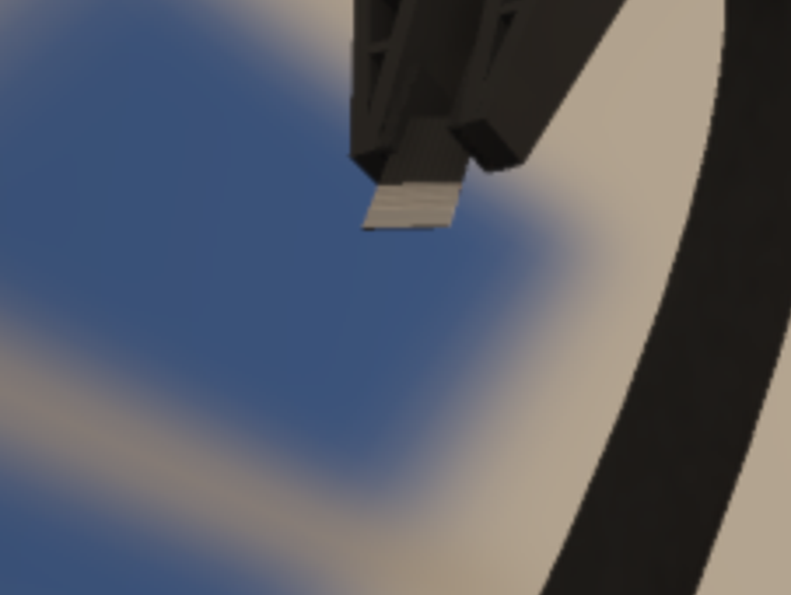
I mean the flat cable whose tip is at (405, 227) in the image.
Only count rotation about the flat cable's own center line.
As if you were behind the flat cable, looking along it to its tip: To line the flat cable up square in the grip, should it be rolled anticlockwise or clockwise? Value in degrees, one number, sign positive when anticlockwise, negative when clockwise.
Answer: -18.4

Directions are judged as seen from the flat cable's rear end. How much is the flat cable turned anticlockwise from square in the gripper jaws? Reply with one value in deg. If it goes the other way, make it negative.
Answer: 18.4
